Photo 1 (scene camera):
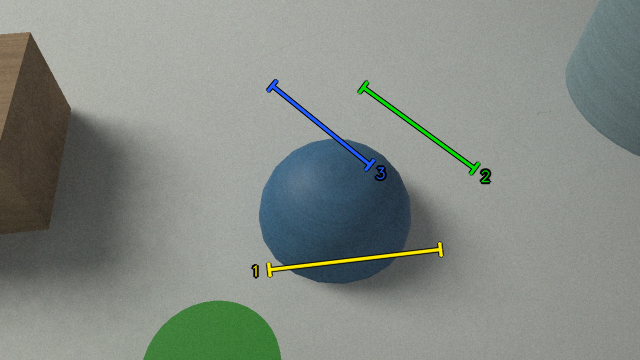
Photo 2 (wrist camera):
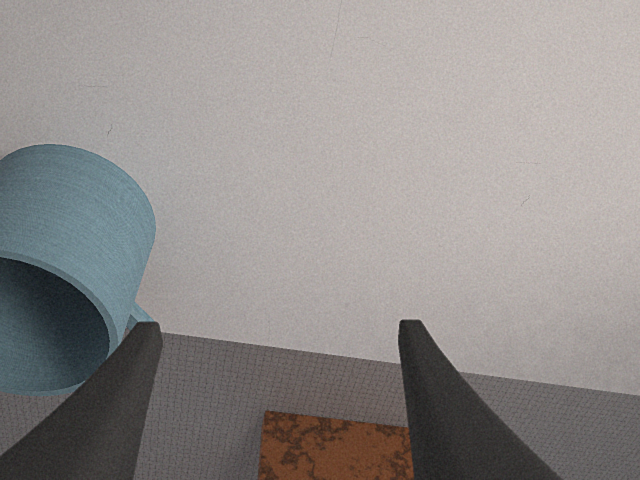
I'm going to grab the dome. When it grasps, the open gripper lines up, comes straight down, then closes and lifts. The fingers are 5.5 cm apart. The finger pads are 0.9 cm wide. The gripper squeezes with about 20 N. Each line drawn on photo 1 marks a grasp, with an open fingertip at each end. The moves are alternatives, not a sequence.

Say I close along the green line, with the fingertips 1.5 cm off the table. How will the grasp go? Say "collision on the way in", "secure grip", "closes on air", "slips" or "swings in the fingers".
closes on air

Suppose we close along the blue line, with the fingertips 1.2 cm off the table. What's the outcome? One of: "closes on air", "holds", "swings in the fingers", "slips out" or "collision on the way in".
collision on the way in
